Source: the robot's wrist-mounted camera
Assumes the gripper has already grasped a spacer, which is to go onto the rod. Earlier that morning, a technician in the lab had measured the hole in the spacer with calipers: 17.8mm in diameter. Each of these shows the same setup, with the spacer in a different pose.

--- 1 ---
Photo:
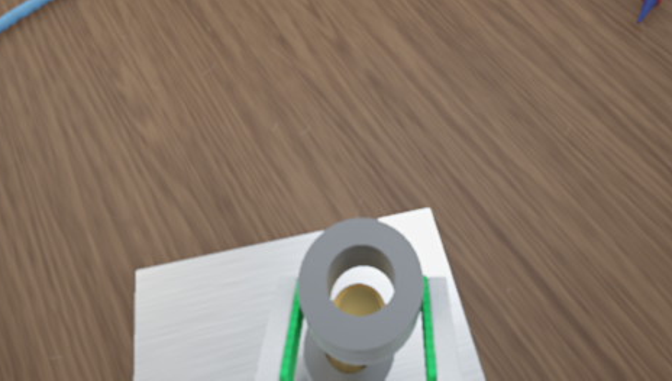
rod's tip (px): x=359, y=310

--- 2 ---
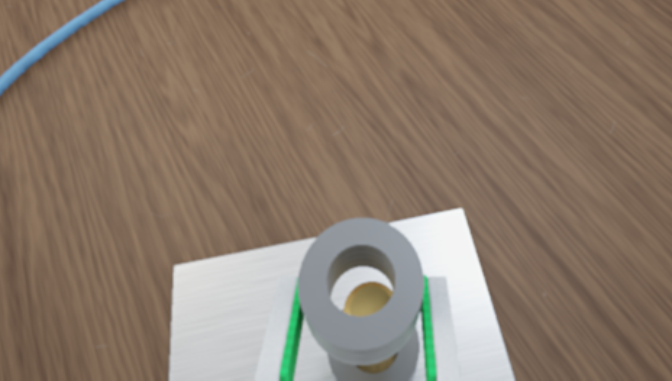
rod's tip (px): x=371, y=308

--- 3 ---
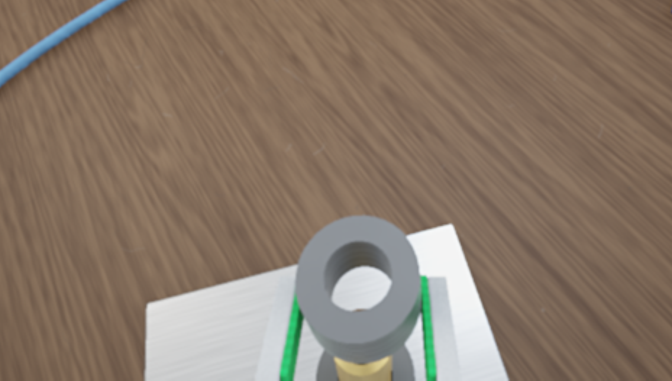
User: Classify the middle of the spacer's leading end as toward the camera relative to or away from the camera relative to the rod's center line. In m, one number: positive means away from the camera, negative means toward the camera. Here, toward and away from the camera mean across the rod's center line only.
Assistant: 0.0096
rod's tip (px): x=361, y=338

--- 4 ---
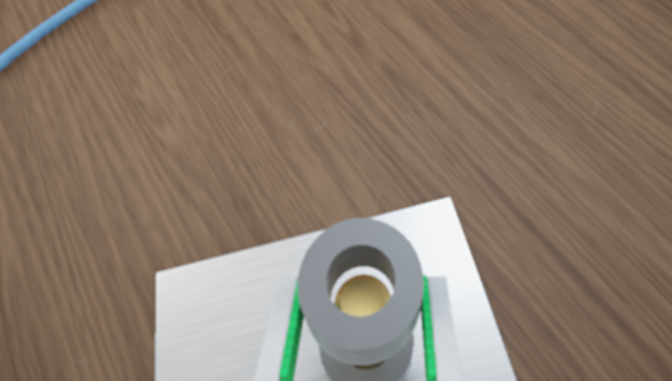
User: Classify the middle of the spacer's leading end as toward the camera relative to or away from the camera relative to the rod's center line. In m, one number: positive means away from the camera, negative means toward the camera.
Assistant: 0.0000
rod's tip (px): x=362, y=301

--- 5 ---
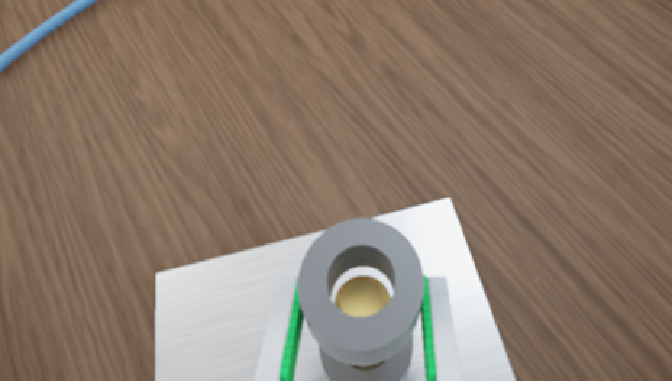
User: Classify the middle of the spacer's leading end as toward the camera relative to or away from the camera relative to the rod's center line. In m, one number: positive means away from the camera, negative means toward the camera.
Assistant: 0.0001
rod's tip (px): x=362, y=302

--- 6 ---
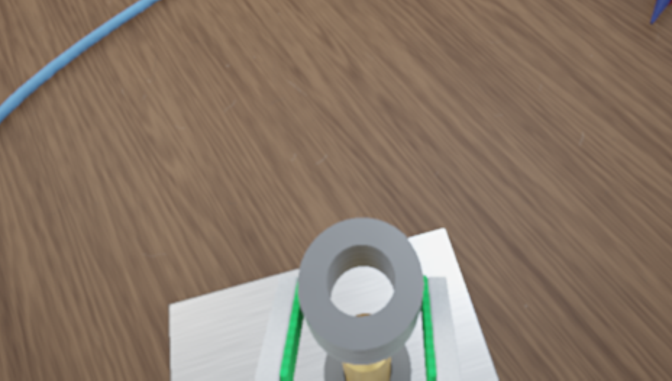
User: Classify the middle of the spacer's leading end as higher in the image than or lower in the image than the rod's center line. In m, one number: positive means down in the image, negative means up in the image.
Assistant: -0.0042
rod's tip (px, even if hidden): x=364, y=339

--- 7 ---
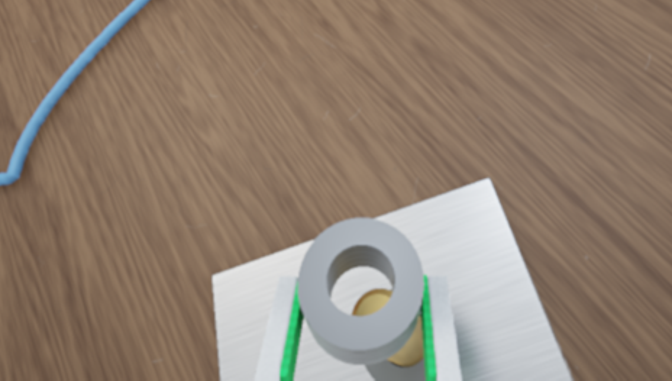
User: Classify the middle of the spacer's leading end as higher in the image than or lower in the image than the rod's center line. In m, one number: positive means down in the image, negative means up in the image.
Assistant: -0.0044
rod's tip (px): x=377, y=318

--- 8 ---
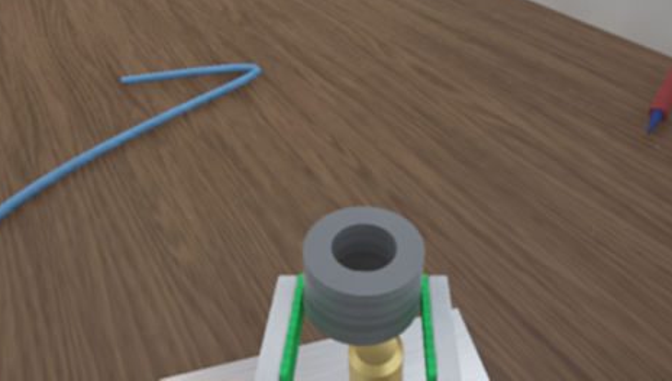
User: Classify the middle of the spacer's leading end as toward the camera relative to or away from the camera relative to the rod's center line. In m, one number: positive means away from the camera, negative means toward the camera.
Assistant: 0.0003
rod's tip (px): x=375, y=345
